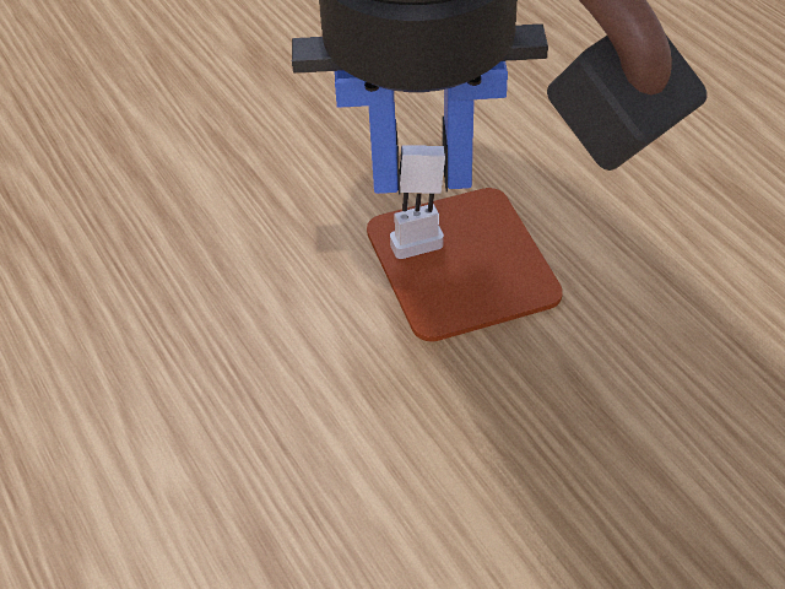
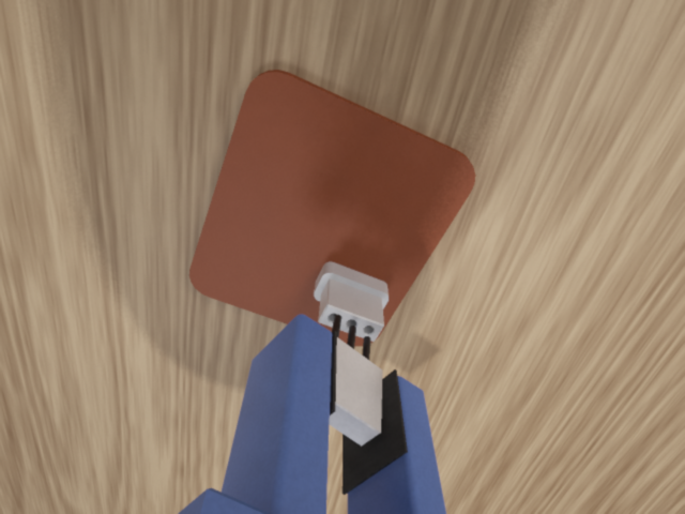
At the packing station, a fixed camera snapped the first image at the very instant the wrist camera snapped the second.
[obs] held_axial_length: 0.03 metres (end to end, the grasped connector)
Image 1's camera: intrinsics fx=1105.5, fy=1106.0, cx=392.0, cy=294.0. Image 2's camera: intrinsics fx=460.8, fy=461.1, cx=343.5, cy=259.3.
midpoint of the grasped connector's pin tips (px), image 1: (417, 210)
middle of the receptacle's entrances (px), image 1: (416, 213)
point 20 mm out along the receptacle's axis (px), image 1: (416, 175)
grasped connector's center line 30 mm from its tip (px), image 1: (423, 151)
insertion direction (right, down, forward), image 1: [0.02, 0.67, 0.75]
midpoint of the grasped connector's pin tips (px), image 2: (352, 328)
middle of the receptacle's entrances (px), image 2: (351, 324)
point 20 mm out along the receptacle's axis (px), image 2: (351, 380)
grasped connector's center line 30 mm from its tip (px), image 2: (341, 419)
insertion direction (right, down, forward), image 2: [0.02, -0.53, 0.85]
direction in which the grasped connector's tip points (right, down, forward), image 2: [0.09, -0.50, 0.86]
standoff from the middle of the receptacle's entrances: 2.5 mm
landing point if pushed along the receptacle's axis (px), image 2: (352, 322)
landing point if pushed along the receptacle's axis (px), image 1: (417, 214)

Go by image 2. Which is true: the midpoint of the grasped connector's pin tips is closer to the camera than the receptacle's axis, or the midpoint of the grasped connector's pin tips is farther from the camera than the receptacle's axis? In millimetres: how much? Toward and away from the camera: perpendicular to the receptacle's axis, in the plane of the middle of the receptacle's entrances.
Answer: closer, 0.8 mm

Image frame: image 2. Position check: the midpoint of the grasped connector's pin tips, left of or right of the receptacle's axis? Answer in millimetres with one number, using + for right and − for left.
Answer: 0.4

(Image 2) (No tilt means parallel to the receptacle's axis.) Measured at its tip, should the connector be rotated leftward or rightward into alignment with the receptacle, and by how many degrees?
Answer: Leftward, 4°

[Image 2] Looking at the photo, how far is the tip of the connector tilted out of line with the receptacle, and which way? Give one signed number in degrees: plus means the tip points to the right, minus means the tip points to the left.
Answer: 4°

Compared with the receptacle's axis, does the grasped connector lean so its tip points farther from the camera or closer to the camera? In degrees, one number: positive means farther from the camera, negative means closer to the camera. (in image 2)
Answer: 2

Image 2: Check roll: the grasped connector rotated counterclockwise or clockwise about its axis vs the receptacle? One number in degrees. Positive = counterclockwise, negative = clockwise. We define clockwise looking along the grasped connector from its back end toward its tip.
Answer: -16

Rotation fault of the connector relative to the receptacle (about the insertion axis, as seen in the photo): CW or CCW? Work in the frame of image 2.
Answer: CW

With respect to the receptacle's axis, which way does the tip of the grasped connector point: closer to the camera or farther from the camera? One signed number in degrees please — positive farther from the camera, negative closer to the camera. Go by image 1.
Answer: -2
